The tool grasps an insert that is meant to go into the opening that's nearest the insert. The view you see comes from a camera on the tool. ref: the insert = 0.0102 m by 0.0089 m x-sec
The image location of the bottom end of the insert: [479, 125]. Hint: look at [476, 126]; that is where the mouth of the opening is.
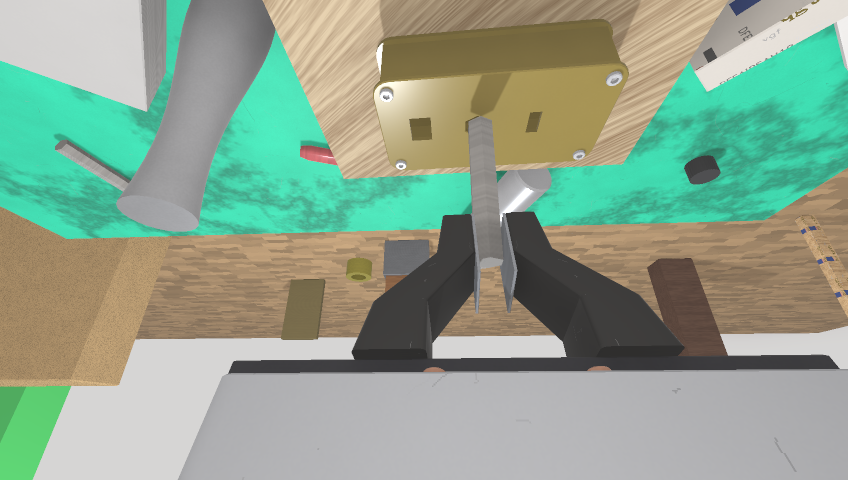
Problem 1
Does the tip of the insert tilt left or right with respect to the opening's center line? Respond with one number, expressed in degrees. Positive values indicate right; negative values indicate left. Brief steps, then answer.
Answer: Tip at [479, 125]
50 mm back along its center line: [487, 242]
If it were straight, that would be at [490, 239]
The difference has a component of 3.7 px left
At about 3.08 px/mm, that's 3.7 / 3.08 = 1.2 mm
Its rear end leans asin(1.2 / 50) = 1° that way, so its tip points right
Answer: 1
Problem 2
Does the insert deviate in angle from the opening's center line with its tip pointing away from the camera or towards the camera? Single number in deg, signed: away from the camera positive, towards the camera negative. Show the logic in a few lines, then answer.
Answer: Tip at [479, 125]
50 mm back along its center line: [487, 242]
If it were straight, that would be at [490, 239]
The difference has a component of 3.8 px away from the camera
At about 1.35 px/mm, that's 3.8 / 1.35 = 2.8 mm
Its rear end leans asin(2.8 / 50) = 3° that way, so its tip points towards the camera
Answer: -3
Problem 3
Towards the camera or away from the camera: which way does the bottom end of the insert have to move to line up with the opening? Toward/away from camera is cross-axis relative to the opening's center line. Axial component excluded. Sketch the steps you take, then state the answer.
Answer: Tip at [479, 125], opening at [476, 126]
Gap along the axis ≈ 6.0 mm
Pushed straight in, it lands at [478, 114]
Its miss has a component of 11.4 px towards the camera
Scale that way ≈ 1.83 px/mm
Offset = 11.4 / 1.83 = 6.2 mm
Answer: away
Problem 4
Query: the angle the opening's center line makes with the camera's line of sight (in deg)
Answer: 46°
